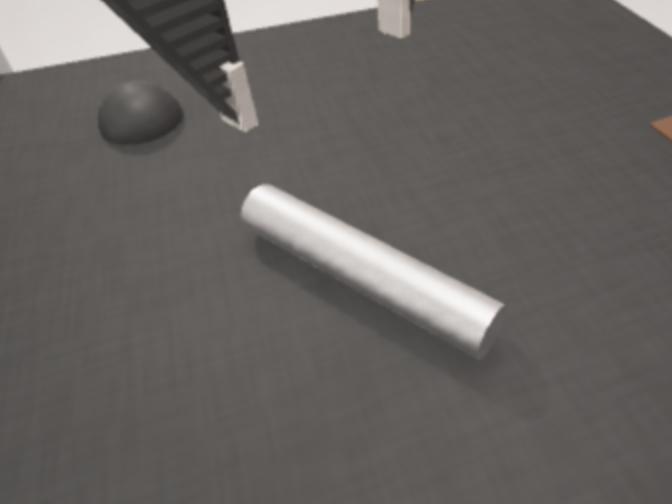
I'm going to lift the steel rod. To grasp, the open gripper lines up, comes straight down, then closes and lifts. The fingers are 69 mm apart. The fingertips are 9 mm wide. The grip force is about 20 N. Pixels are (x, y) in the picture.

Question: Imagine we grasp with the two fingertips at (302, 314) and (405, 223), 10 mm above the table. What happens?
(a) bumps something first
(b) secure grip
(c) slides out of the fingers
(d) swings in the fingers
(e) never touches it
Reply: b
